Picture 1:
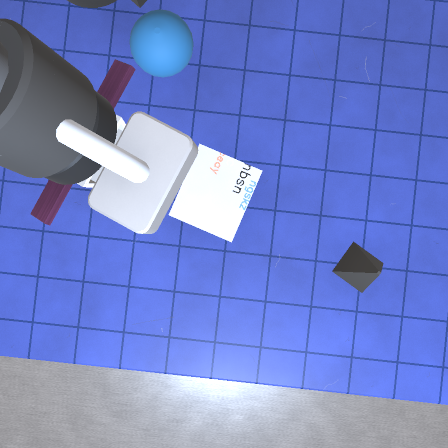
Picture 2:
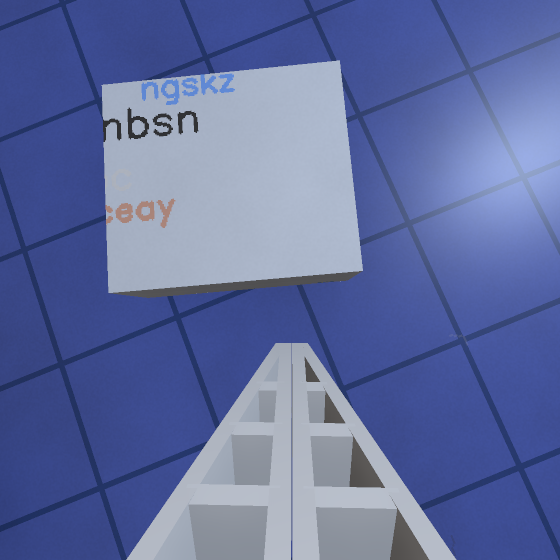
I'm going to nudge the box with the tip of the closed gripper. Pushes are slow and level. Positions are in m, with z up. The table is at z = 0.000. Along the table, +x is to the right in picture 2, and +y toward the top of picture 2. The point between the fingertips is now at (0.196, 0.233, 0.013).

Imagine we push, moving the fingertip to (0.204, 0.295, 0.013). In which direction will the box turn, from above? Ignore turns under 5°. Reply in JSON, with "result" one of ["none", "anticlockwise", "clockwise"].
{"result": "anticlockwise"}

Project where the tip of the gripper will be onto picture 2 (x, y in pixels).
(319, 151)
